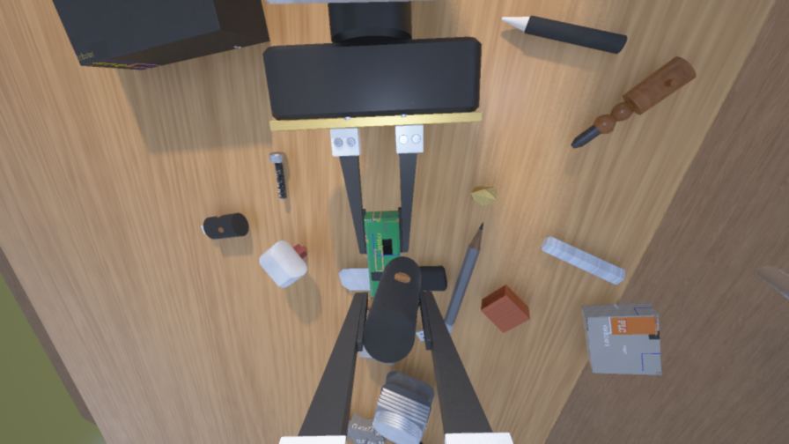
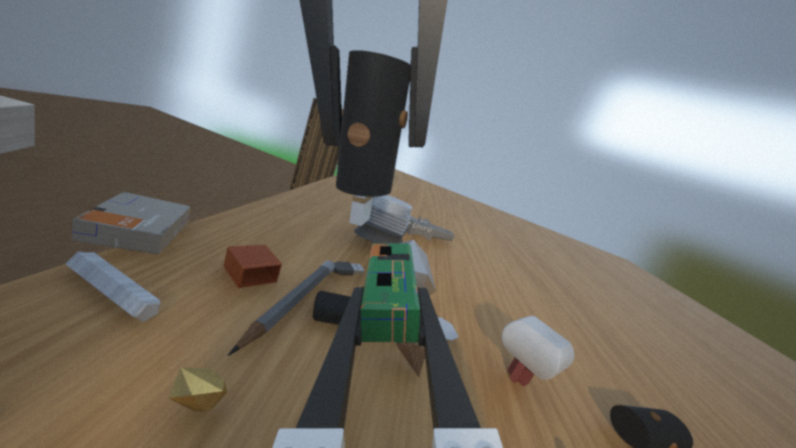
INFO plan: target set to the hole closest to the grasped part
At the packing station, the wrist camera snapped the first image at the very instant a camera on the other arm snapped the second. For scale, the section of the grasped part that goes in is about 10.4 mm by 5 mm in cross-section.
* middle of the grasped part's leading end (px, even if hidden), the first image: (404, 265)
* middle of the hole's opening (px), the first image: (387, 247)
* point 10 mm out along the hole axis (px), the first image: (387, 253)
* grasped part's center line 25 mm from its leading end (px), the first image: (398, 289)
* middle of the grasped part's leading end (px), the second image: (359, 221)
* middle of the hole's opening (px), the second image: (384, 279)
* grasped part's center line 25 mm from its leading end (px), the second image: (367, 161)
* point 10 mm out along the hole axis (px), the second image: (384, 258)
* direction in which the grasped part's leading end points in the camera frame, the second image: [-0.17, 0.93, 0.34]
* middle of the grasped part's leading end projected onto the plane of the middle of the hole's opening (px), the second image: (361, 279)
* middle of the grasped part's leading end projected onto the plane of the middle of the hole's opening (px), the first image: (402, 245)

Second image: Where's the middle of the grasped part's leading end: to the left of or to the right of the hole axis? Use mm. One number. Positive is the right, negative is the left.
-10.3

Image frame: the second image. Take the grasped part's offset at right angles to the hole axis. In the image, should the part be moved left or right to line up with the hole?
Right

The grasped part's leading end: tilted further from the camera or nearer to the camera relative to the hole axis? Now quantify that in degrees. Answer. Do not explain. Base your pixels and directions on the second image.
1° further

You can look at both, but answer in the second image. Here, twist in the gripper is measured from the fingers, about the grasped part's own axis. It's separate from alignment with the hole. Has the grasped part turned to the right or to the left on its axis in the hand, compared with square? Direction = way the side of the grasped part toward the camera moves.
left

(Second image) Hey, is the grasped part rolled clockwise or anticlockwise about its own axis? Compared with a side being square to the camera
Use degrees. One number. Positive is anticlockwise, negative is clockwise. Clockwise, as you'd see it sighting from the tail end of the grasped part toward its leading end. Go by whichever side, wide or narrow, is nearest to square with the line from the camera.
-18

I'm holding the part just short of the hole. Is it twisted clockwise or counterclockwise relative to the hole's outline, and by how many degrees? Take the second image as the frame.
Clockwise, 15 degrees.

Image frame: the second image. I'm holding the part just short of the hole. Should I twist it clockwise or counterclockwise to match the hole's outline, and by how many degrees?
Counterclockwise, 15 degrees.

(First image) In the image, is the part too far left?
No

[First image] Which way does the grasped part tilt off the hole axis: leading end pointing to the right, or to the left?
right

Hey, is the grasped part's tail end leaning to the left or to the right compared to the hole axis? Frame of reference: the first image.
left
